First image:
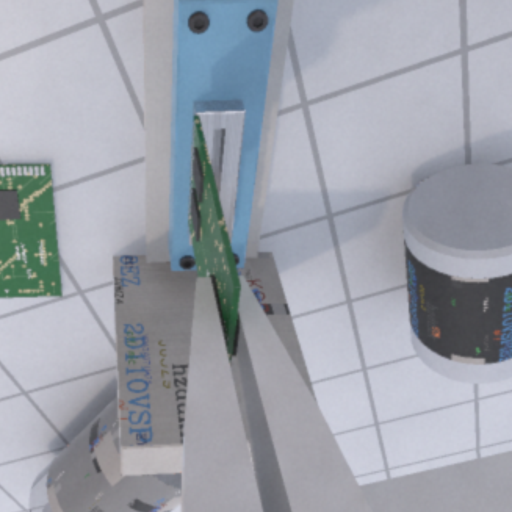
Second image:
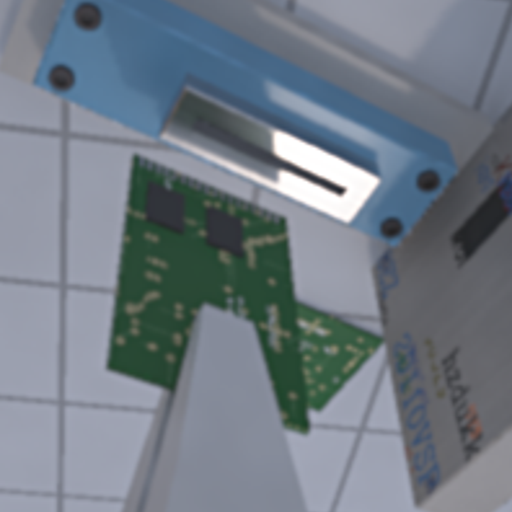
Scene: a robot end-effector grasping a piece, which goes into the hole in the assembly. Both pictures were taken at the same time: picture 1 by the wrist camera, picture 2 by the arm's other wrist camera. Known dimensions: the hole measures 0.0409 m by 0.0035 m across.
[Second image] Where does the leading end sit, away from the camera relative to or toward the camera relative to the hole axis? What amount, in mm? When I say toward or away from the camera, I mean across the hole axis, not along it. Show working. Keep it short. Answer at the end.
The second image: leading end at [211, 188], hole at [272, 159]
The first image: leading end at [193, 171], hole at [215, 184]
Let g be the gap along the axis, d the offset away from the second image's camera, and s the offset to the right in the second image
s ≈ -14.2 mm
In the second image it looks 5.7 mm out along the axis: 0.53 g + 0.85 d + 0.05 s = 5.7
In the first image it looks -5.6 mm across the axis (right is positive): -0.97 d + 0.24 s = -5.6
Solving: g = 8.5 mm, d = 2.3 mm
So: 2.3 mm away
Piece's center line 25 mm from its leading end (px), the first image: [204, 227]
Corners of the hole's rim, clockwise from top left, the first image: [213, 129], [225, 128], [216, 232], [206, 233]
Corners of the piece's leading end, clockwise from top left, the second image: [134, 152], [286, 217], [283, 221], [131, 158]
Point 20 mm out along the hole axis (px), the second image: [275, 208]
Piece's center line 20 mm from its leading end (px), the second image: [211, 241]
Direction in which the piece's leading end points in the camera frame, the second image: [-0.04, -0.66, 0.75]
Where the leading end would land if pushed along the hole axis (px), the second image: [212, 167]
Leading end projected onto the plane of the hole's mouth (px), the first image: [189, 155]
